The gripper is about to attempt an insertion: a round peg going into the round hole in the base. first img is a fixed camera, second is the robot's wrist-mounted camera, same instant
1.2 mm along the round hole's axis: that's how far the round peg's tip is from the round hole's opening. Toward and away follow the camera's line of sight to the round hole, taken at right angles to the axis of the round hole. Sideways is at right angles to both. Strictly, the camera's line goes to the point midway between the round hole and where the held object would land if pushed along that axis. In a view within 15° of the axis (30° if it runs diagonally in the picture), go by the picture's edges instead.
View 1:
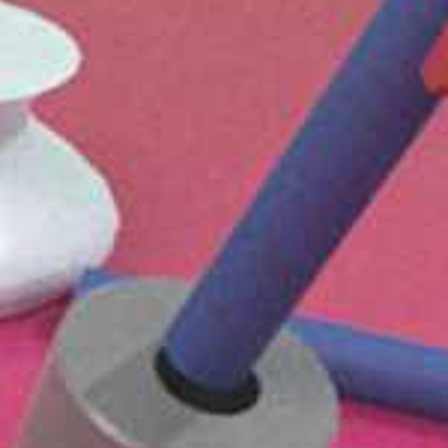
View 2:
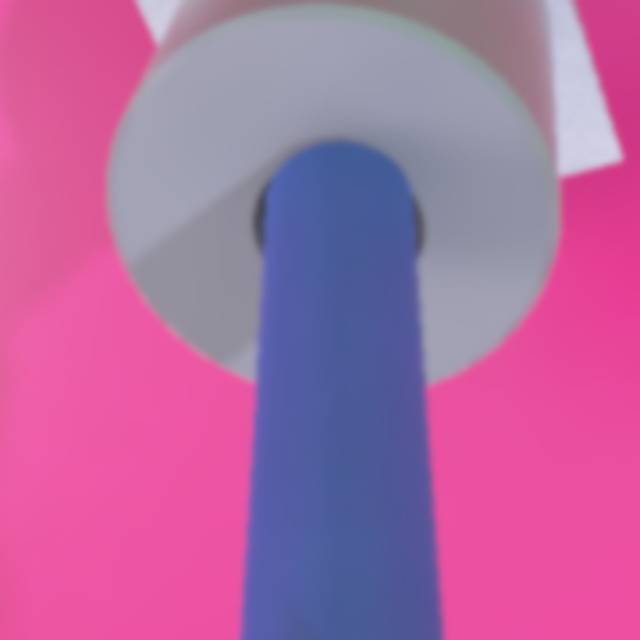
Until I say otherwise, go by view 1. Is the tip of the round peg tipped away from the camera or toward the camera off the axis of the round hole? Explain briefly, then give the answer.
If it were straight, the round peg would be seen about 52° from end-on
It's seen about 51° from end-on
Its rear end leans 52 - 51 = 1° toward the camera, so its tip points away from the camera
Answer: away
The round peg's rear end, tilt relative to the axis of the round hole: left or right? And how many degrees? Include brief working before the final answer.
Tip at (205, 354)
50 mm back along its center line: (365, 120)
If it were straight, that would be at (323, 92)
The difference has a component of 49.8 px right
At about 7.25 px/mm, that's 49.8 / 7.25 = 6.9 mm
Its rear end leans asin(6.9 / 50) = 8° that way, so its tip points left
Answer: right, 8 degrees
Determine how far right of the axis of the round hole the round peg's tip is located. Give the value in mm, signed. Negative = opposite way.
-1.6
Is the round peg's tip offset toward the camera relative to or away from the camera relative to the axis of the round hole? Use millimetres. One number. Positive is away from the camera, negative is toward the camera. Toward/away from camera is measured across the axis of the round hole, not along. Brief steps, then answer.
View 1: tip at (205, 354), round hole at (207, 376)
View 2: tip at (339, 202), round hole at (338, 229)
Let g be the gap along the axis, d the offset away from view 1's camera, and s the offset to the right in view 1
s ≈ -1.6 mm
In view 1 it looks 3.0 mm out along the axis: 0.79 g + 0.62 d = 3.0
In view 2 it looks -2.6 mm out along the axis: 0.52 g - 0.8 d + 0.29 s = -2.6
Solving: g = 1.1 mm, d = 3.4 mm
Answer: +3.4
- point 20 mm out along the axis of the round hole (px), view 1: (251, 278)
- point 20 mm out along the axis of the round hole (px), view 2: (314, 345)
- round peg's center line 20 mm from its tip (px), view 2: (340, 335)
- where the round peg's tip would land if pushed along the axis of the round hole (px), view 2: (341, 196)
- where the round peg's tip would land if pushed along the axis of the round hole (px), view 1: (203, 359)
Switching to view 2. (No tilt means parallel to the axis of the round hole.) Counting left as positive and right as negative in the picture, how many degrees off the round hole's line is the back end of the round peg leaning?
-7°
